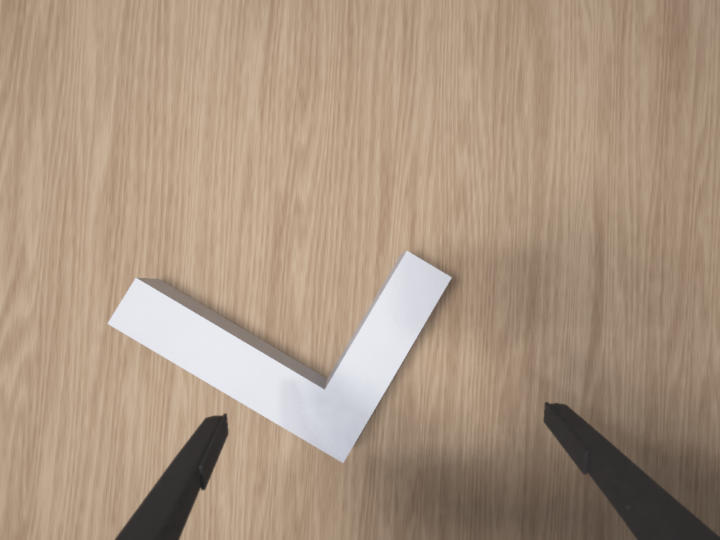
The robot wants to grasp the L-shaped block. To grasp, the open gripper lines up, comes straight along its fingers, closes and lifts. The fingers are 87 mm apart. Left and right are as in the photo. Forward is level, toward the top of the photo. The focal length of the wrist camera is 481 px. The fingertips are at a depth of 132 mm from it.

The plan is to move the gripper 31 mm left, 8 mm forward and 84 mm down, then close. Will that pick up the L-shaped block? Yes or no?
No

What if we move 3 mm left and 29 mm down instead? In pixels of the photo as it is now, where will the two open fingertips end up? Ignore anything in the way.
(240, 398) and (500, 388)

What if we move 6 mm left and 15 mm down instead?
(220, 409) and (504, 399)

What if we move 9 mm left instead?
(196, 423) and (513, 411)
